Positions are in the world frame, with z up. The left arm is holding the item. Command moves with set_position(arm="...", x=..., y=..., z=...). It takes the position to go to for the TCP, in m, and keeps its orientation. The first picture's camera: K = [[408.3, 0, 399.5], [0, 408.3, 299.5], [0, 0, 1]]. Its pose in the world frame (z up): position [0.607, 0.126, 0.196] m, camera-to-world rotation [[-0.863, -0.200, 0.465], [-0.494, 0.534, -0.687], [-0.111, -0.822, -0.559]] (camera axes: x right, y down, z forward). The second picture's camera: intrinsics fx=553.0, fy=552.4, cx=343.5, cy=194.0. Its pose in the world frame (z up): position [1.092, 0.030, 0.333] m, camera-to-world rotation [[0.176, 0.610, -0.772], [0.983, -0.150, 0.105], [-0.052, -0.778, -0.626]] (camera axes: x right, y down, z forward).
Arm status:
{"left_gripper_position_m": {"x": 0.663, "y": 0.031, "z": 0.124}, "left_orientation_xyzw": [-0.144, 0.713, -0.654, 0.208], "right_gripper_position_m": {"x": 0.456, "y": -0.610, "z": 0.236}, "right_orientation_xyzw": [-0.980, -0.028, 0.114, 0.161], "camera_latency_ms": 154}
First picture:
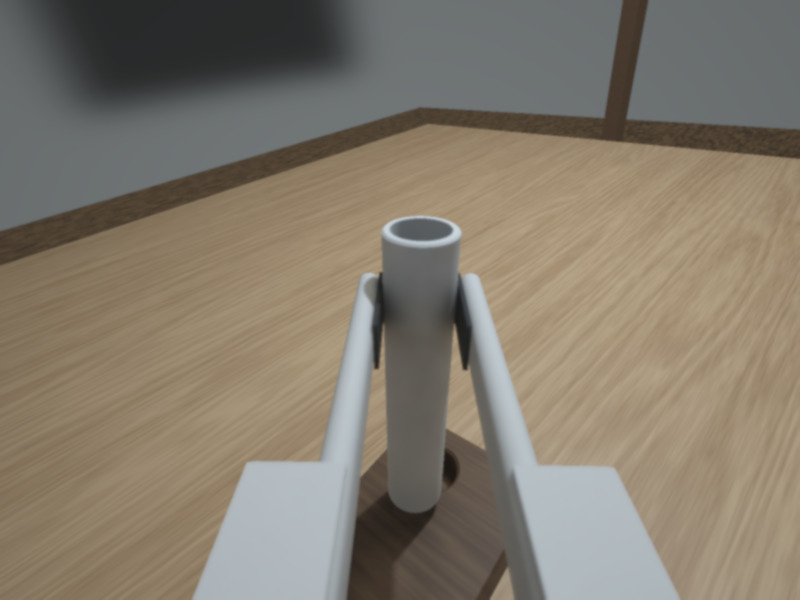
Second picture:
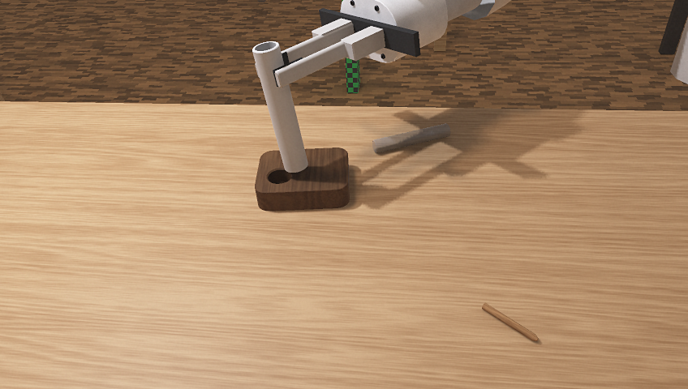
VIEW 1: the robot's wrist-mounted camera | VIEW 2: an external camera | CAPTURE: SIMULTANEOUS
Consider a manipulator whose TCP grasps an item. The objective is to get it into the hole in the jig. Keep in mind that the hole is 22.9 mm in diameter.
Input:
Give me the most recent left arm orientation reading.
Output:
[-0.144, 0.713, -0.654, 0.208]

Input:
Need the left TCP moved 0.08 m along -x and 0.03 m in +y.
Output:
set_position(arm="left", x=0.583, y=0.061, z=0.124)
